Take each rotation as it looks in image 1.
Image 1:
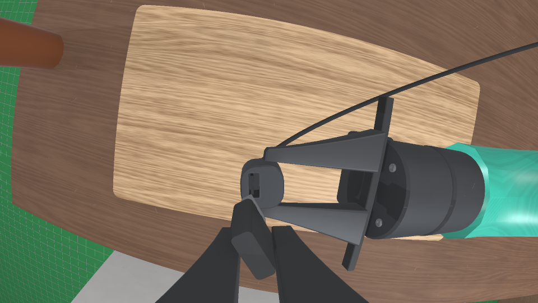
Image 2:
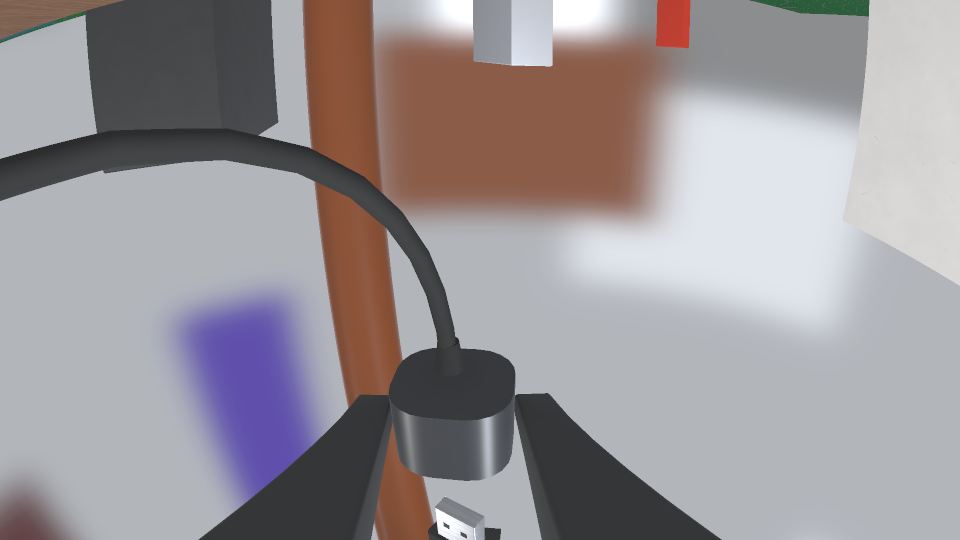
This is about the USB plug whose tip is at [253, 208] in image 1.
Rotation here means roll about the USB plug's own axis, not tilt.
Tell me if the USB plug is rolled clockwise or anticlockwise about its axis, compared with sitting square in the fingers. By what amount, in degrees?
27° anticlockwise
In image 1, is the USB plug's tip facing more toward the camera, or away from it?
Away
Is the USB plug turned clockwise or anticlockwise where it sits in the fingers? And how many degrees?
27° anticlockwise
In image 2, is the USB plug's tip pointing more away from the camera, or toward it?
Toward
